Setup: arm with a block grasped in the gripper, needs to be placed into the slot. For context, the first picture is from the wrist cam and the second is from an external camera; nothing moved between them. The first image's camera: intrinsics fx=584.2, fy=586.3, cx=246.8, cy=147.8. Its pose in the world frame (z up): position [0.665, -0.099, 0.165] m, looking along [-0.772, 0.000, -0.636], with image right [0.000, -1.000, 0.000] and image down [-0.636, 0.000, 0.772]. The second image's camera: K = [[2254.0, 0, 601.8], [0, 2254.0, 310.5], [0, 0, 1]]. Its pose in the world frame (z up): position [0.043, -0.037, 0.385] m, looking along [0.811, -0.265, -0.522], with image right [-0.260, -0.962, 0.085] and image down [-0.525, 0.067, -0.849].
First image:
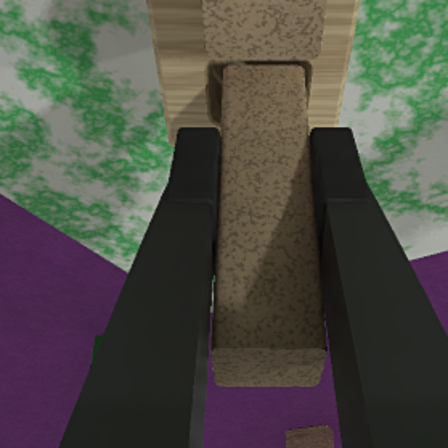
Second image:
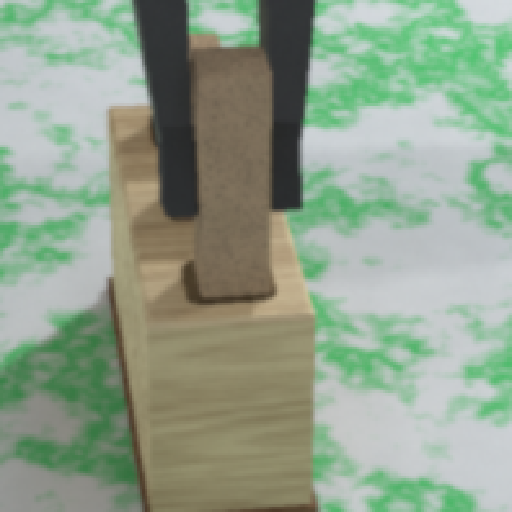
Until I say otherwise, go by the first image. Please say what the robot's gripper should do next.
It's lined up and straight, so guide it straight in.
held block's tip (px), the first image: (263, 94)
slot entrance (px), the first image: (257, 93)
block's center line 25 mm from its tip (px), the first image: (264, 179)
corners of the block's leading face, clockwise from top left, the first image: (222, 64), (304, 65), (299, 120), (225, 120)
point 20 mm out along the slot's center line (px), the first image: (258, 160)
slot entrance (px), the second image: (227, 279)
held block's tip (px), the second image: (232, 278)
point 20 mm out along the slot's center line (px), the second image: (227, 214)
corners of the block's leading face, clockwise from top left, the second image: (193, 262), (261, 258), (271, 293), (201, 298)
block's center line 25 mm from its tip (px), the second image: (231, 197)
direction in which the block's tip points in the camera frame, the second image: [-0.08, 0.85, 0.52]
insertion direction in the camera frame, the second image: [-0.09, 0.85, 0.52]
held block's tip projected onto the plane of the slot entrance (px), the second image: (232, 278)
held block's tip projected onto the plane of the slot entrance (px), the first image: (263, 93)
